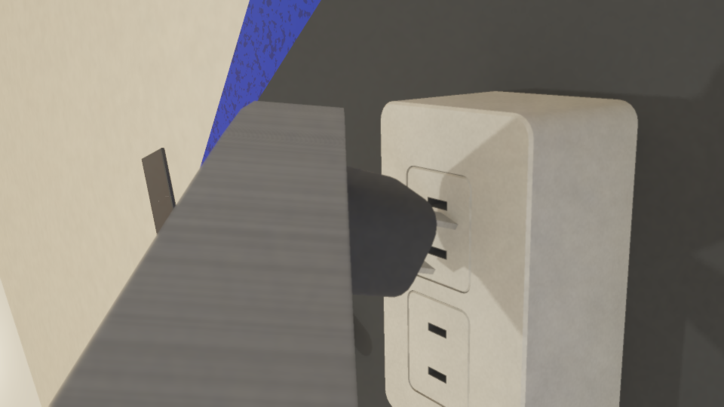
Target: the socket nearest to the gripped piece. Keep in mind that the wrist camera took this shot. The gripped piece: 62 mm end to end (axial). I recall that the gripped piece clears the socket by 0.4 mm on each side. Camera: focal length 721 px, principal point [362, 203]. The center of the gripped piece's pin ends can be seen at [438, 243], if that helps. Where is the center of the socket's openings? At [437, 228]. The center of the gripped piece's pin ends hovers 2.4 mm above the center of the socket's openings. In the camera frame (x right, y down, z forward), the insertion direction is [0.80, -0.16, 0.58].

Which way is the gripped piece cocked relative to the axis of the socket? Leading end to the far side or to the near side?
far side
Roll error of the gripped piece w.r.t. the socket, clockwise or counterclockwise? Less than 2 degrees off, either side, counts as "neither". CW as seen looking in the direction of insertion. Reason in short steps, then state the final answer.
Across its leading end, its midline runs from [425, 268] to [450, 218]
Matched to the socket, that would run from [431, 271] to [444, 215]
So it's rolled about 17° clockwise
Answer: clockwise
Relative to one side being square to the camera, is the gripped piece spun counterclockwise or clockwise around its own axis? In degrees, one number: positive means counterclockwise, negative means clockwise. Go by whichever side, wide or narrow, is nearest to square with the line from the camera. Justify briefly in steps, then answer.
Across its leading end, its midline runs from [425, 268] to [450, 218]
Square to the camera, that would run from [433, 271] to [442, 215]
So it's rolled about 22° clockwise
Answer: -22
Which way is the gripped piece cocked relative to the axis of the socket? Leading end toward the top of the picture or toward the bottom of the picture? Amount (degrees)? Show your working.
Leading end at [438, 243]
30 mm back along its center line: [352, 229]
If it were straight, that would be at [339, 269]
The difference has a component of 34.8 px toward the top of the picture
At about 4.51 px/mm, that's 34.8 / 4.51 = 7.7 mm
Its rear end leans asin(7.7 / 30) = 15° that way, so its leading end points toward the bottom of the picture
Answer: 15 degrees down
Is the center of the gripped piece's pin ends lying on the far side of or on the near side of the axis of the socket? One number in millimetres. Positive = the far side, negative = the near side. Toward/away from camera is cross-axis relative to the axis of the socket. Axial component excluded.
-1.6
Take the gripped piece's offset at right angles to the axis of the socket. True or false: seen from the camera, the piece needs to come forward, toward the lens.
False
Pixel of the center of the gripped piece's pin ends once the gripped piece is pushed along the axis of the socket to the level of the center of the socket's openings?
[445, 241]
